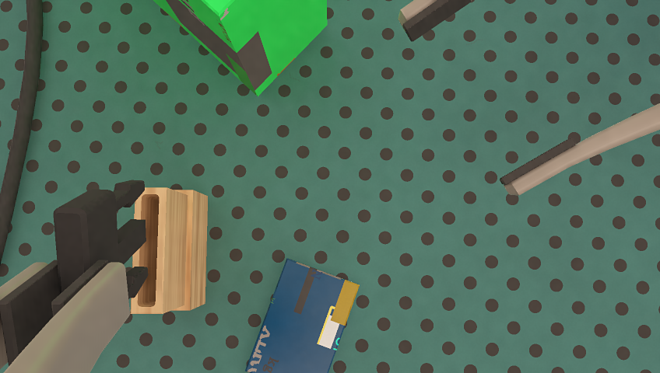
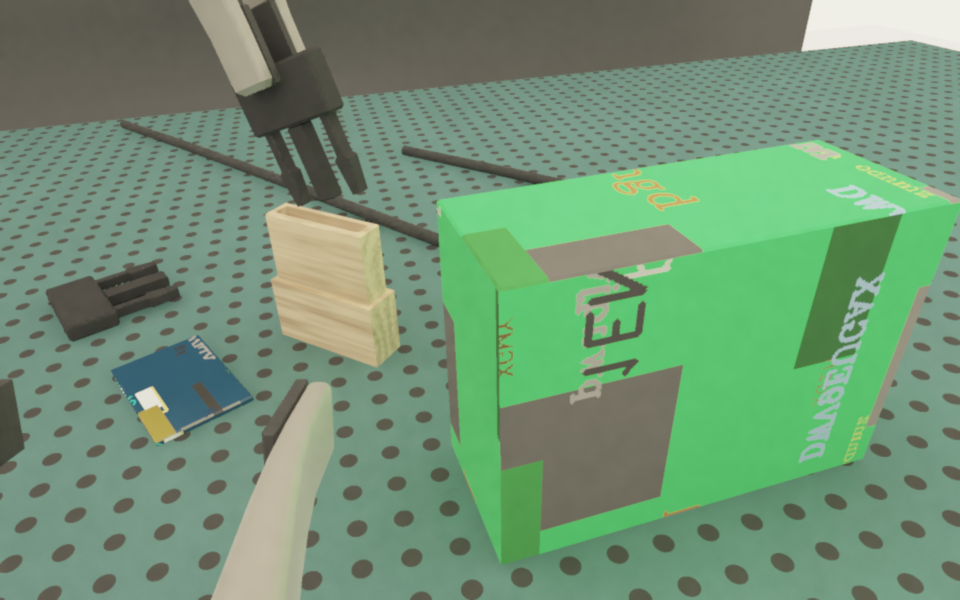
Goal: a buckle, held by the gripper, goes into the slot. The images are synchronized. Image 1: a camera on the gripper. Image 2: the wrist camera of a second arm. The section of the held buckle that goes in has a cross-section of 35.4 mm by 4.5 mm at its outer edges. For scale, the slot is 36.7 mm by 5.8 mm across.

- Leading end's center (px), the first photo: (139, 229)
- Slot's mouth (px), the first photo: (148, 249)
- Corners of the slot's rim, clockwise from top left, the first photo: (141, 194), (159, 194), (155, 306), (137, 306)
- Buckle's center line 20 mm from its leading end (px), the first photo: (114, 252)
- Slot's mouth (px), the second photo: (320, 218)
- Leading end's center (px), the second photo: (331, 197)
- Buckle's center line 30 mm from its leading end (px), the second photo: (292, 109)
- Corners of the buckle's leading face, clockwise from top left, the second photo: (296, 207), (306, 202), (368, 188), (359, 193)
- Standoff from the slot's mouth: 8.8 mm
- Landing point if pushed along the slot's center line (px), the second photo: (335, 222)
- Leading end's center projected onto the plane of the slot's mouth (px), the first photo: (148, 230)
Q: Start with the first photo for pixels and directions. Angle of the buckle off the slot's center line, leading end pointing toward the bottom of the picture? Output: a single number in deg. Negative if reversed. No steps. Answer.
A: -20
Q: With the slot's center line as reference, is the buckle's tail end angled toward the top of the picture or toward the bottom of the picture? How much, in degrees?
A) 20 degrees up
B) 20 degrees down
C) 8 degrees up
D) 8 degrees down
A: B
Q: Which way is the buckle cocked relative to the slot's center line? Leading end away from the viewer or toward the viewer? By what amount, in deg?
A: Away, 1 degree
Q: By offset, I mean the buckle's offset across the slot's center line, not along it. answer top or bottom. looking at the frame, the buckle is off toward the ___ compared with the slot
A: top
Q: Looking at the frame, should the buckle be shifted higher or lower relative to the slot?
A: Lower
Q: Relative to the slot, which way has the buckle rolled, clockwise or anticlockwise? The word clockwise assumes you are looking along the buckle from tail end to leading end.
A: Clockwise
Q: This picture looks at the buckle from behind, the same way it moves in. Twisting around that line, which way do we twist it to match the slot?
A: Counterclockwise.
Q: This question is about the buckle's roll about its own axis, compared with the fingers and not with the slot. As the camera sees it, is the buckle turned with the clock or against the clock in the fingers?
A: with
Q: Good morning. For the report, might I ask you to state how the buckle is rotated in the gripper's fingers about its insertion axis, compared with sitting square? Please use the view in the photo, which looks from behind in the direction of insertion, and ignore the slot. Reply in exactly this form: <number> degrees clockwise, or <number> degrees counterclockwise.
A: 3 degrees clockwise
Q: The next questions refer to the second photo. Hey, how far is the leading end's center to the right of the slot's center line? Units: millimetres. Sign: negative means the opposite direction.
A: +4.7
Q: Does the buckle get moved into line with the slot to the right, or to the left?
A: left
